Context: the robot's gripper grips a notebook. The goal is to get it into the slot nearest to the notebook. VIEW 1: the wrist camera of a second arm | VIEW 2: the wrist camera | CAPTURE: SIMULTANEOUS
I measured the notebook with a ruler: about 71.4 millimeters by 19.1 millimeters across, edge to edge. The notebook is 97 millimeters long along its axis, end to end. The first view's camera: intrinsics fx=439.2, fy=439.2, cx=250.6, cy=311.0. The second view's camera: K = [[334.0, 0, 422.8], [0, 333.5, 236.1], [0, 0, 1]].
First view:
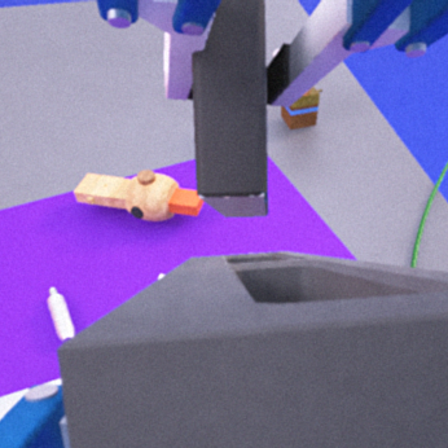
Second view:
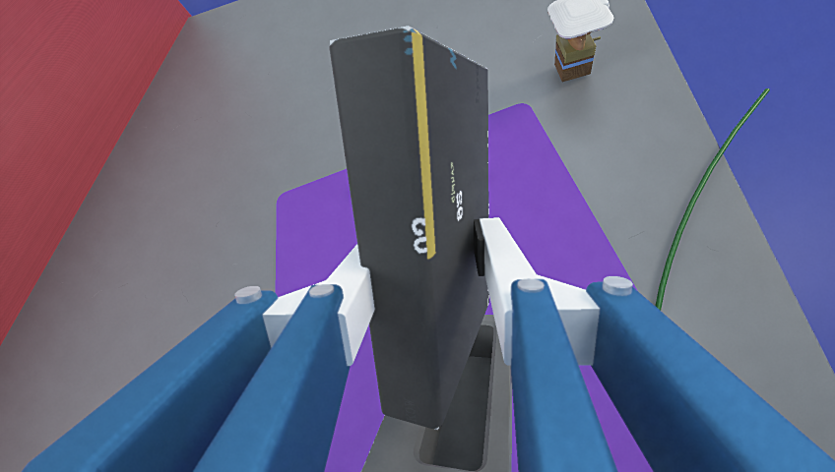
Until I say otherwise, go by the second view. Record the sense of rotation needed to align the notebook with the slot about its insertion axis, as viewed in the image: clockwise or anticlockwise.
anticlockwise

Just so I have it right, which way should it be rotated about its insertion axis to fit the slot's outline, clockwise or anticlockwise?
Anticlockwise

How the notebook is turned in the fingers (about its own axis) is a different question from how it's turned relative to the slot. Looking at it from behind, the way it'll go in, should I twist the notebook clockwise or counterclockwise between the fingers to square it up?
counterclockwise

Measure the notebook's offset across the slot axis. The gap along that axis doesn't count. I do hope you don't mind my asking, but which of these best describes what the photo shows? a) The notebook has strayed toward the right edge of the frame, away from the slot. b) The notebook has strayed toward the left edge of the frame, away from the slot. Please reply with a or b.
b

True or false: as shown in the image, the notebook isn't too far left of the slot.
False

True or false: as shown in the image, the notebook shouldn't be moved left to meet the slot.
True

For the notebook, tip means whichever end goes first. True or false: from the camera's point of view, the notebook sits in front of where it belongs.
True

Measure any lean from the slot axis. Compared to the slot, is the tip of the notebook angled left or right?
Left.

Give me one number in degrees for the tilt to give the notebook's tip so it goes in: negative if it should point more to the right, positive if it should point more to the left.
-3°
